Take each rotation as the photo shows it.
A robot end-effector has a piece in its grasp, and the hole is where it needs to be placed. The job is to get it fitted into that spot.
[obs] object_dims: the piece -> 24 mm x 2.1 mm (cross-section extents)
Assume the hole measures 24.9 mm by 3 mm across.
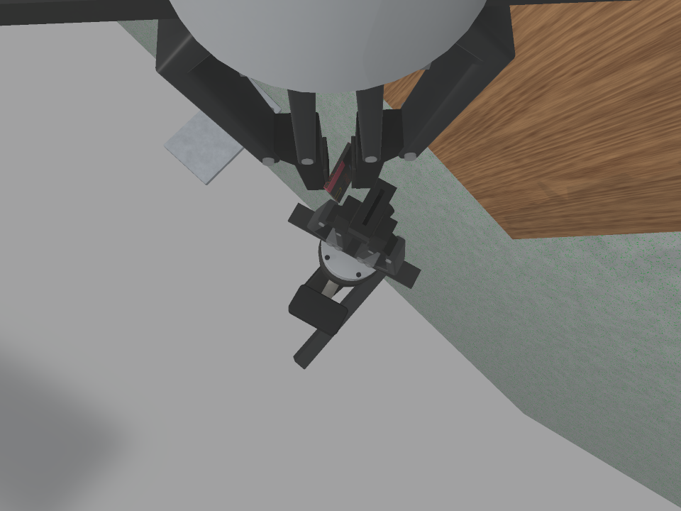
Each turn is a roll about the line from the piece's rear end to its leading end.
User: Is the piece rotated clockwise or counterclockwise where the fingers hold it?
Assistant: clockwise
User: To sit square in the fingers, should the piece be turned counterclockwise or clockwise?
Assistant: counterclockwise
